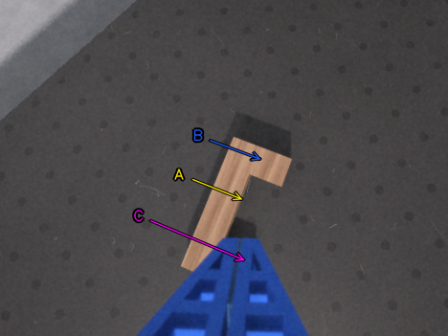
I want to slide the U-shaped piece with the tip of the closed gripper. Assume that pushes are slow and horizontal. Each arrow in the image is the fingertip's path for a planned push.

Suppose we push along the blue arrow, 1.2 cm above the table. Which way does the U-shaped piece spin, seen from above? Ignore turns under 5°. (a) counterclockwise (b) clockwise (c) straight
b
